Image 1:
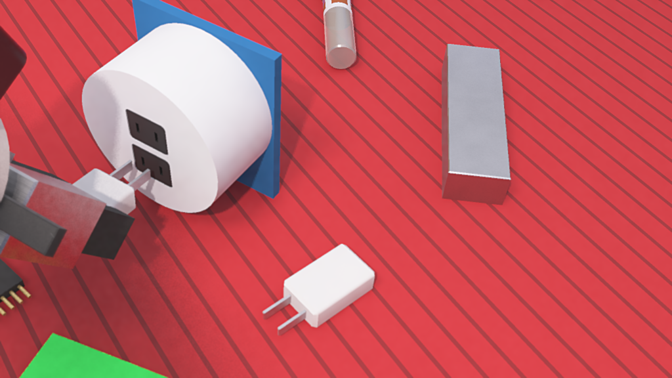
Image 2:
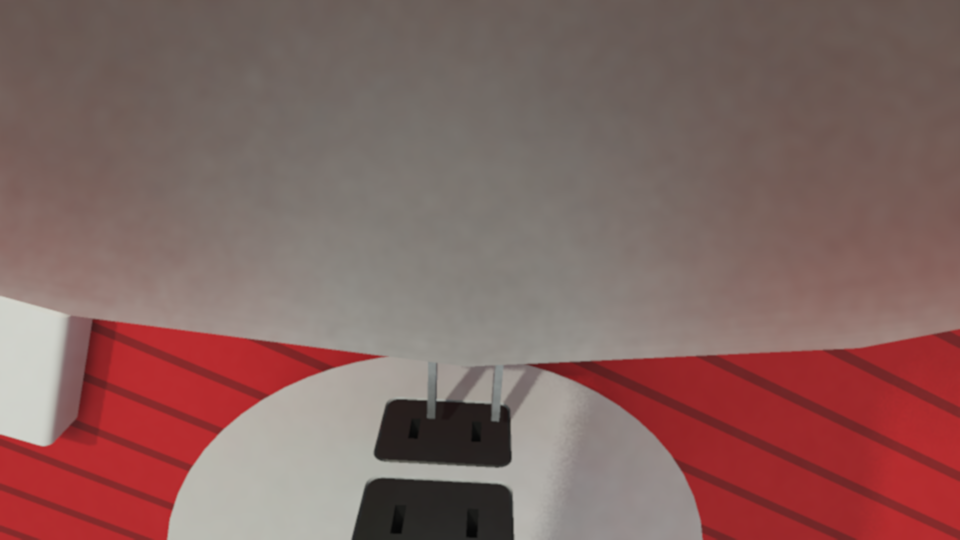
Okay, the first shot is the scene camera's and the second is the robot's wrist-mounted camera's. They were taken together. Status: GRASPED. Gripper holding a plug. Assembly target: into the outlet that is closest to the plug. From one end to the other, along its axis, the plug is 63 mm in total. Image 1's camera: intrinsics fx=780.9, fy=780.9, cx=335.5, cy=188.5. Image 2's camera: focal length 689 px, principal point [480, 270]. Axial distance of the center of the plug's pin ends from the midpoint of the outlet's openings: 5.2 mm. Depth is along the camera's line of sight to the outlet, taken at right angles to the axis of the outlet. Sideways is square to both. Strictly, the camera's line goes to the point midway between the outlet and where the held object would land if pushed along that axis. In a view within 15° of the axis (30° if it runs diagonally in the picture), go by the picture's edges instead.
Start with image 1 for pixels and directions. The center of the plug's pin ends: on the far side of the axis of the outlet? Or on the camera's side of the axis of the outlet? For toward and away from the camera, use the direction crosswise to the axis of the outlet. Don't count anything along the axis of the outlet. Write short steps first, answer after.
Image 1: tip at [140, 168], outlet at [152, 166]
Image 2: tip at [463, 410], outlet at [445, 429]
Let g be the gap along the axis, d the offset away from image 1's camera, and s the offset downward in image 1
s ≈ -3.0 mm
In image 1 it looks 5.4 mm out along the axis: 0.87 g + 0.49 d = 5.4
In image 2 it looks 3.5 mm across the axis (right is positive): 0.63 d - 0.78 s = 3.5
Solving: g = 5.2 mm, d = 1.8 mm
Answer: far side
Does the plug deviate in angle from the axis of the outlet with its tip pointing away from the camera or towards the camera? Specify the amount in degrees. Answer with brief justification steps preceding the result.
Tip at [140, 168]
30 mm back along its center line: [101, 198]
If it were straight, that would be at [102, 202]
The difference has a component of 1.8 px towards the camera
At about 0.83 px/mm, that's 1.8 / 0.83 = 2.2 mm
Its tail end leans asin(2.2 / 30) = 4° that way, so its tip points away from the camera
Answer: 4° away
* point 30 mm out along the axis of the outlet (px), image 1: [114, 199]
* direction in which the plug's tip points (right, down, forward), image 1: [0.51, -0.54, 0.67]
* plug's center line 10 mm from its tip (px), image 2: [465, 370]
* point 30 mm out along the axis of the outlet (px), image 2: [449, 298]
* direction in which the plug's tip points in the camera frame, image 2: [-0.05, 0.87, 0.49]
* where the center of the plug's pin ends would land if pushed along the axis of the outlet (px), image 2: [462, 431]
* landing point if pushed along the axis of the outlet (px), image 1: [147, 163]
